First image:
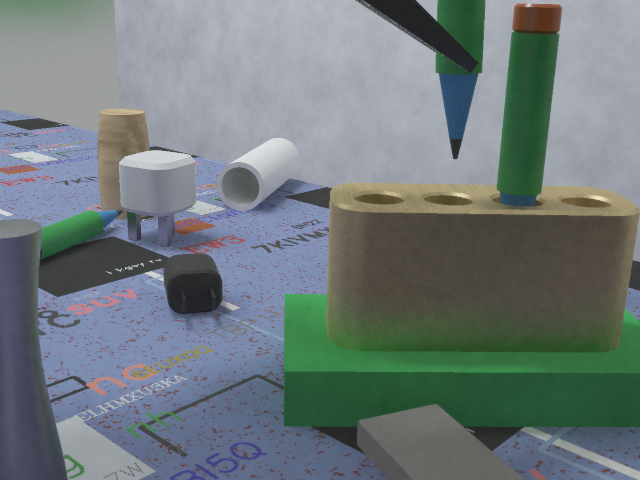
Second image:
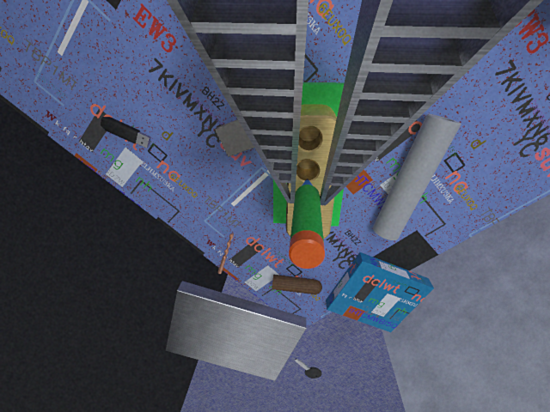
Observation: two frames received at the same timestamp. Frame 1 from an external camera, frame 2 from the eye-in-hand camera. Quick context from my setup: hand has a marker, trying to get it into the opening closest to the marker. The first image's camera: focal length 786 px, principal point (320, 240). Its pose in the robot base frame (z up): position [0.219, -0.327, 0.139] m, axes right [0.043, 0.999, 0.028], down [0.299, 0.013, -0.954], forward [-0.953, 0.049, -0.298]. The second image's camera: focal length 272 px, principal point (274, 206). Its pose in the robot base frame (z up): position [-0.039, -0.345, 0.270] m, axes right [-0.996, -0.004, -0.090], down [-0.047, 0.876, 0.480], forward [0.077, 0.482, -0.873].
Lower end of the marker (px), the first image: (455, 158)
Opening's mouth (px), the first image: (448, 198)
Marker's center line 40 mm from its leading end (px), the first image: (459, 39)
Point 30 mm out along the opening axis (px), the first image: (455, 112)
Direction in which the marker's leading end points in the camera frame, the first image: [0.02, 0.95, 0.32]
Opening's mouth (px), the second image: (307, 170)
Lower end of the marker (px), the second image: (307, 179)
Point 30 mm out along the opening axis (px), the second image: (307, 187)
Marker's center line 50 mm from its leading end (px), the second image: (307, 210)
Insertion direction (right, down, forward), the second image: [0.09, -0.48, 0.87]
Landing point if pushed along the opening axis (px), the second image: (307, 172)
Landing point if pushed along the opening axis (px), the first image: (452, 198)

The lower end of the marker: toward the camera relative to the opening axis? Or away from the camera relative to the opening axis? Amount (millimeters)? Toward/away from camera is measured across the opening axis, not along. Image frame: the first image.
Away, 0.2 mm

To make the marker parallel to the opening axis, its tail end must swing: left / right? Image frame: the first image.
Right

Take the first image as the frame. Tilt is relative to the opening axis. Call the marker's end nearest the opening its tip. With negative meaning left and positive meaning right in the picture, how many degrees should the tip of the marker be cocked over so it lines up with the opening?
-2°

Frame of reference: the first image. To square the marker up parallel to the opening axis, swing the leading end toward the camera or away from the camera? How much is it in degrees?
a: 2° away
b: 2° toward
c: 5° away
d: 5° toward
b

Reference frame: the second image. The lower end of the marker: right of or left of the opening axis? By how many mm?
Left, 0.1 mm
